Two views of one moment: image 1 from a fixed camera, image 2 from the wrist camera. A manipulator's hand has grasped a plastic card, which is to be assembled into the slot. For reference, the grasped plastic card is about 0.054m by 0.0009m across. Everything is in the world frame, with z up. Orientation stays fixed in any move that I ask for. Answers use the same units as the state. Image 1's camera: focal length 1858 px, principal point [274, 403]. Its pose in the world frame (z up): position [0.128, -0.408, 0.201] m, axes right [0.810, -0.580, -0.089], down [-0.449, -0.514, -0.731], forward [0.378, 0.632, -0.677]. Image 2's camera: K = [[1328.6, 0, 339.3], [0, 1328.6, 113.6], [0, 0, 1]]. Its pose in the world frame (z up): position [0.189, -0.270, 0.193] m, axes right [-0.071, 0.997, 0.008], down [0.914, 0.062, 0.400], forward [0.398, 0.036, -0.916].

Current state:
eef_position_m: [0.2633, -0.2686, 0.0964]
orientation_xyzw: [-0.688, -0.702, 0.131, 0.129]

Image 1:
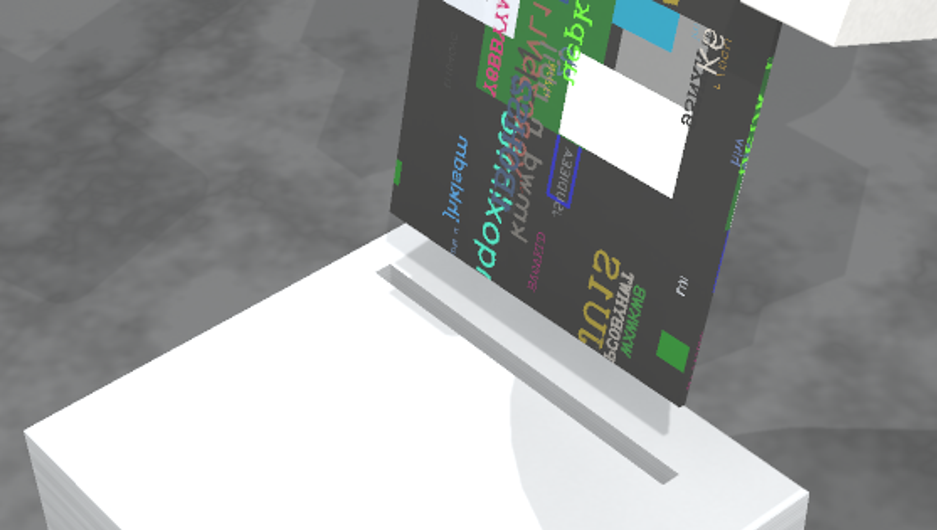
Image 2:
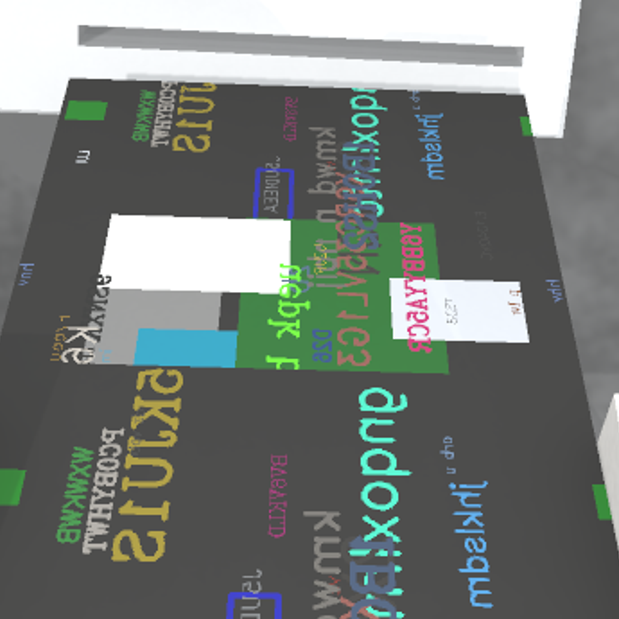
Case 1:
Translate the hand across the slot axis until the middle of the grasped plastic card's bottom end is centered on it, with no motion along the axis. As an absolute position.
[0.2618, -0.2684, 0.0964]
